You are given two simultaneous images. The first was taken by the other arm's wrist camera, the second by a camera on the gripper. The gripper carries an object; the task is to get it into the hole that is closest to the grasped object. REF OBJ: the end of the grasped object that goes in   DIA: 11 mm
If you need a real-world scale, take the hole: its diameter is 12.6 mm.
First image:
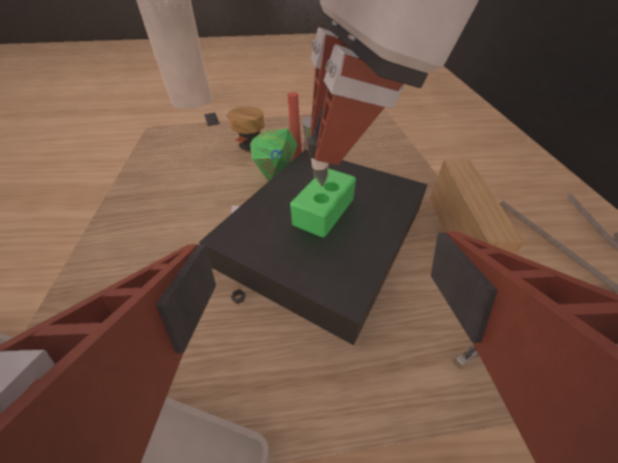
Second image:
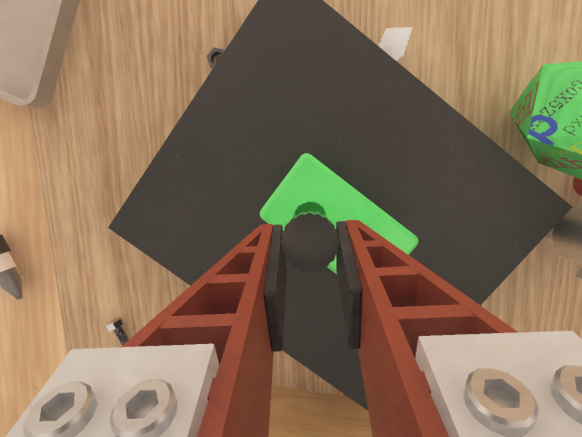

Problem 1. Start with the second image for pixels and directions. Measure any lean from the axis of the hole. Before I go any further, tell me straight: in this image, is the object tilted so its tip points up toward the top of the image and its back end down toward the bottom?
No
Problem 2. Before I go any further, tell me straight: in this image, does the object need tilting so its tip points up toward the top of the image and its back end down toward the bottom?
Yes
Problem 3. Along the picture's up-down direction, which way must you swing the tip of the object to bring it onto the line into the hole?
Upward
